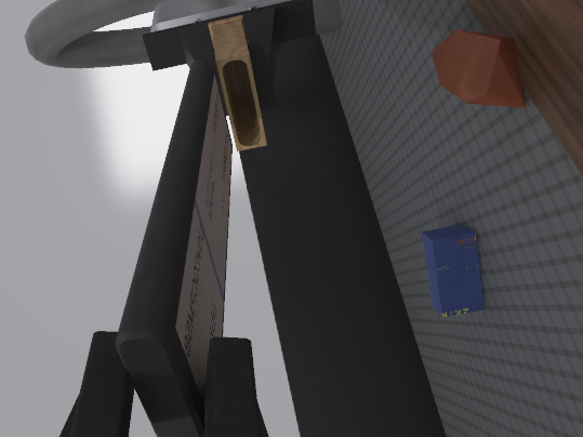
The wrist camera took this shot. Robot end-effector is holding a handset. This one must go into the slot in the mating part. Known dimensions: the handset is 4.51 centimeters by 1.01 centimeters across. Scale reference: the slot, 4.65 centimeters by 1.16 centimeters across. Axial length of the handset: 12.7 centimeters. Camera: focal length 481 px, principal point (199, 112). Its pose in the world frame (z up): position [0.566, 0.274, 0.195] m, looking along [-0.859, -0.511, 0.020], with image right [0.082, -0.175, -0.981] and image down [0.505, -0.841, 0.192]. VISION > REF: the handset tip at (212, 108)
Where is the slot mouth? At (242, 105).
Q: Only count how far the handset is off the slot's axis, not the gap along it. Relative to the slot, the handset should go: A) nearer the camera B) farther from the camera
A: B

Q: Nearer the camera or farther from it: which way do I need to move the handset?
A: Farther from it.

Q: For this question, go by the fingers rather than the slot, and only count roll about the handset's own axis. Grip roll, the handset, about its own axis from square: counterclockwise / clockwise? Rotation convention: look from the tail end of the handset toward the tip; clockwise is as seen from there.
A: counterclockwise

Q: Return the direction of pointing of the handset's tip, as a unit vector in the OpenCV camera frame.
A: [0.09, -0.47, 0.88]

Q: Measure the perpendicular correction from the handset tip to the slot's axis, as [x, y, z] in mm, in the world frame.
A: [0.8, -10.7, -13.1]

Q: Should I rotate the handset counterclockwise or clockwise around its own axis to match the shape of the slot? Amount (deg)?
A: 0°

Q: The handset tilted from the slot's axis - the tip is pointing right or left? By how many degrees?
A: right, 6°

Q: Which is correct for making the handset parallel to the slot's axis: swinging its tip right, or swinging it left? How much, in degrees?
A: left, 6°

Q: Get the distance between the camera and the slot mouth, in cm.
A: 22.3 cm

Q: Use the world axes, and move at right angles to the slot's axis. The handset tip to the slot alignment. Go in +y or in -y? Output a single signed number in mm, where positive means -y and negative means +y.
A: 10.7

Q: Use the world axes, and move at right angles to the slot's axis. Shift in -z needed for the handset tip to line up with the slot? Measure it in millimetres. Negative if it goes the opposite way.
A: 13.1

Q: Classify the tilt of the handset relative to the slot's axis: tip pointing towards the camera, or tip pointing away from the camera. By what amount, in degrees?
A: away, 4°

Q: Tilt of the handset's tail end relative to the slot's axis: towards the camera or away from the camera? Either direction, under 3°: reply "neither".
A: towards

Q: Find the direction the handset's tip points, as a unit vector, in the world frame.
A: [-0.98, -0.07, -0.16]

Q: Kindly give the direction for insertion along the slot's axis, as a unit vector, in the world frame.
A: [-1.00, 0.00, -0.06]

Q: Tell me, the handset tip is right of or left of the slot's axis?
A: left

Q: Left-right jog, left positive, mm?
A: -13.4 mm

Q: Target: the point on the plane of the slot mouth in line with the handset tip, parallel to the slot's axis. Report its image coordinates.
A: (210, 89)

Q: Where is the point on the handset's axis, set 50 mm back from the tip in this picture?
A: (202, 177)

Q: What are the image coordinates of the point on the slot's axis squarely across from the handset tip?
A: (246, 124)

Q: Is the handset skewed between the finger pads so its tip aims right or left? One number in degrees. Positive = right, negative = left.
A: 5

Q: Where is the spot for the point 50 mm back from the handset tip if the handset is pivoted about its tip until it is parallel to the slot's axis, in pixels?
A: (218, 184)
